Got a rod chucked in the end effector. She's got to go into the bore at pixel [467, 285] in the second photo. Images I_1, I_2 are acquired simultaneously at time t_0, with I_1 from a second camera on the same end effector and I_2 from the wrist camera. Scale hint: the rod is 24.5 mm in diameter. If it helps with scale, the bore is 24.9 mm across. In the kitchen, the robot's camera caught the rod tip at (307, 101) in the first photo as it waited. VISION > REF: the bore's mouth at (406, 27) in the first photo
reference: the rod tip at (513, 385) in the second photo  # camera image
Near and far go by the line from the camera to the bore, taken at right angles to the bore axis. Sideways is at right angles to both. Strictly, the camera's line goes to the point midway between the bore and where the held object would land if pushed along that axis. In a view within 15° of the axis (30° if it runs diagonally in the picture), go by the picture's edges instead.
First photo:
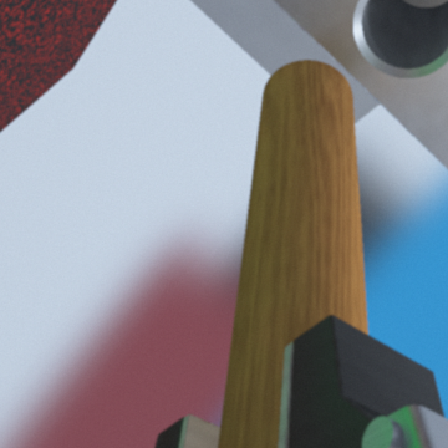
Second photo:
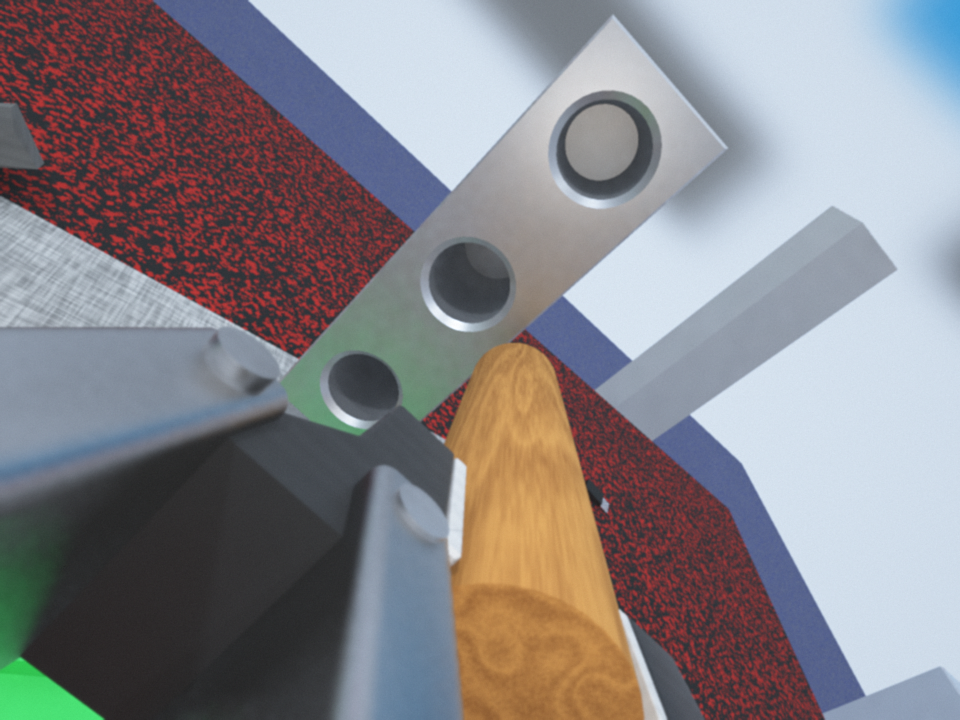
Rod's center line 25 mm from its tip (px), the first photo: (306, 154)
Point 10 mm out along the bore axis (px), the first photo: (402, 40)
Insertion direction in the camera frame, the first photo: [0.22, -0.55, 0.80]
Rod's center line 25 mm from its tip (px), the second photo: (512, 409)
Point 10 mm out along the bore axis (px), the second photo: (460, 295)
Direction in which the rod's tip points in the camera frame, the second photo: [0.07, -0.19, 0.98]
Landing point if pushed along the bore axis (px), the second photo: (519, 365)
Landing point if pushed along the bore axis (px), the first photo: (319, 79)

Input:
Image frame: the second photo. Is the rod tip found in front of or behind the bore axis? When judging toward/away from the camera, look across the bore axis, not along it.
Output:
Behind

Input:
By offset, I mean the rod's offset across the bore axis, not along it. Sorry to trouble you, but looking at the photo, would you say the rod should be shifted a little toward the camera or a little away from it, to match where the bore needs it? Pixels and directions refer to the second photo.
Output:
toward

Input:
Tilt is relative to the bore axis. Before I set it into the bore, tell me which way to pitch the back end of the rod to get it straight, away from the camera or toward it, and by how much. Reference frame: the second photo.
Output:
Away from the camera by 13°

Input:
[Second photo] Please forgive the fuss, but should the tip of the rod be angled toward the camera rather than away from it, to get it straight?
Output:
Yes

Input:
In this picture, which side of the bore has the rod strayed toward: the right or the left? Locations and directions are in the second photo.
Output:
It has strayed toward the right.

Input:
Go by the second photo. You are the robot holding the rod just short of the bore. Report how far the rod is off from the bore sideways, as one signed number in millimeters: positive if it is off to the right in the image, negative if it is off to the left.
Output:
+25 mm

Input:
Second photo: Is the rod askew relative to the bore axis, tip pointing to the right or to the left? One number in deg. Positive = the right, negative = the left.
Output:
-1

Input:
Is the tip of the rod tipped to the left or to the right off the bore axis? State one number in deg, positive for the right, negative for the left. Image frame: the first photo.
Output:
-13

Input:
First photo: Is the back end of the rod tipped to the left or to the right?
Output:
right
